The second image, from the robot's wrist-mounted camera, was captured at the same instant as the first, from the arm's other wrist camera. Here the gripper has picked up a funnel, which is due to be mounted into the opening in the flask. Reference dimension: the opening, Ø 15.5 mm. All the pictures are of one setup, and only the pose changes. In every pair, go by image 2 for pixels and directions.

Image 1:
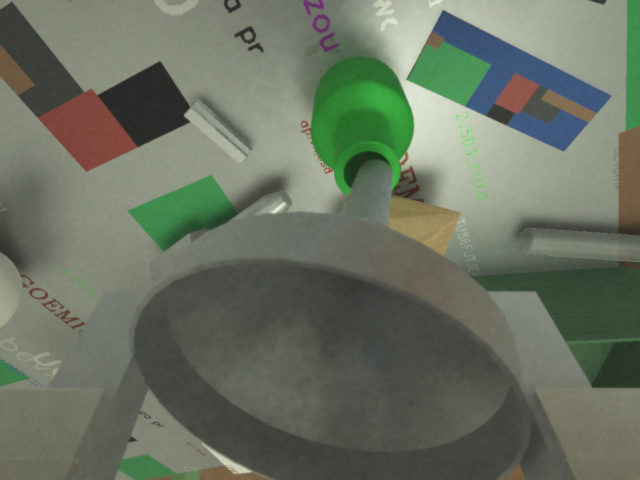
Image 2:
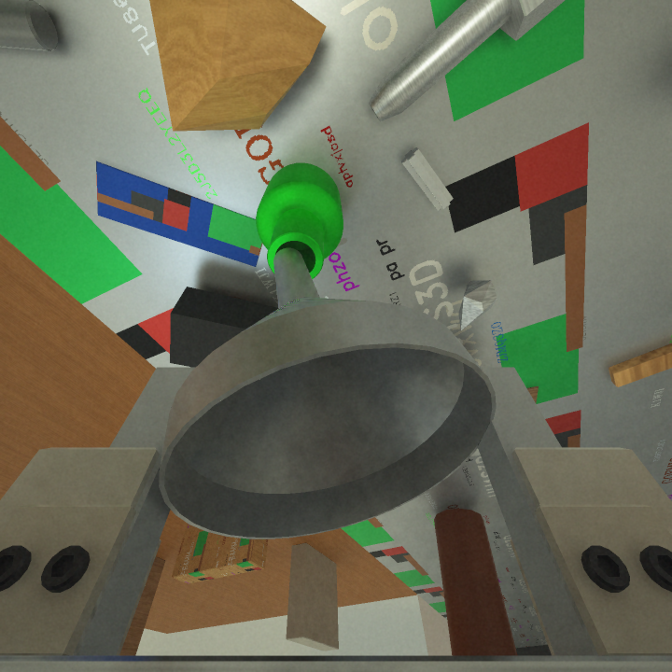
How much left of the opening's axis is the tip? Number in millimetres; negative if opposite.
3

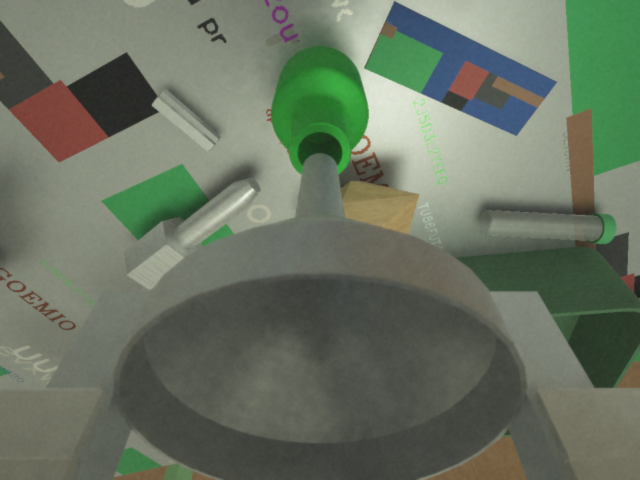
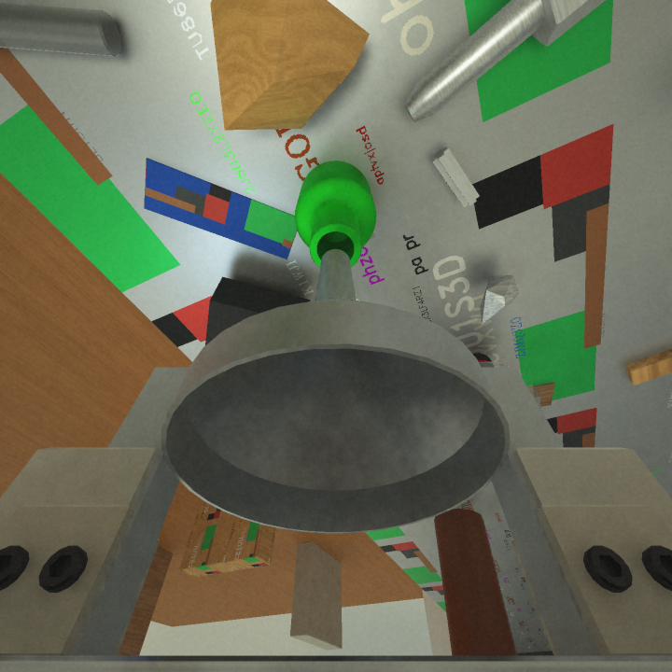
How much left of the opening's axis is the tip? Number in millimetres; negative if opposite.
0
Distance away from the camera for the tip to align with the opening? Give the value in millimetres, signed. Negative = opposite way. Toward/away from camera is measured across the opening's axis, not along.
0
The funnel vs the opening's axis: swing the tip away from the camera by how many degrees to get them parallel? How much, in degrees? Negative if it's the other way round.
0

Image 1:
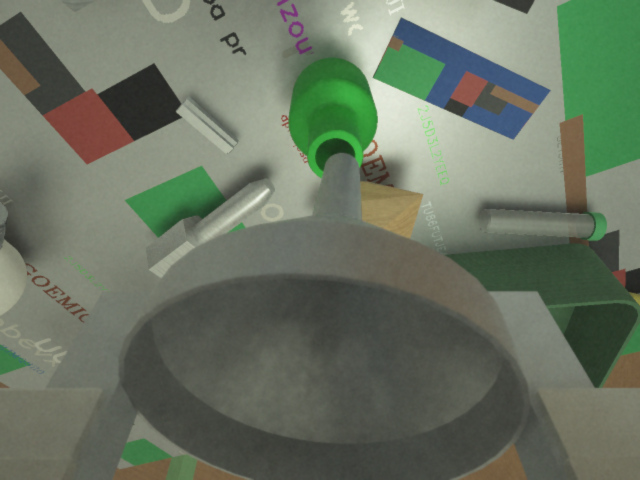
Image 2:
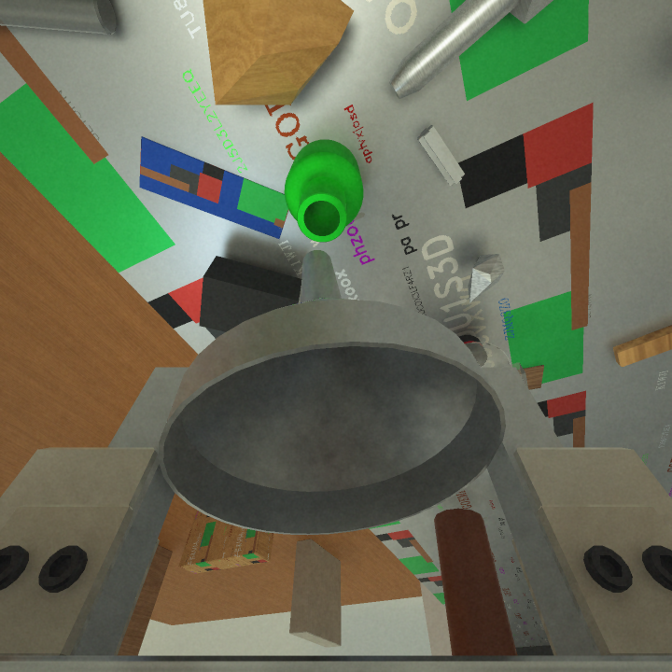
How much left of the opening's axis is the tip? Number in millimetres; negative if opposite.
0
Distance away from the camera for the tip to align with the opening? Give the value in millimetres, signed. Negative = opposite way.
-8
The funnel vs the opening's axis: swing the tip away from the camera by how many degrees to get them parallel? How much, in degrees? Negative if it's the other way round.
-1
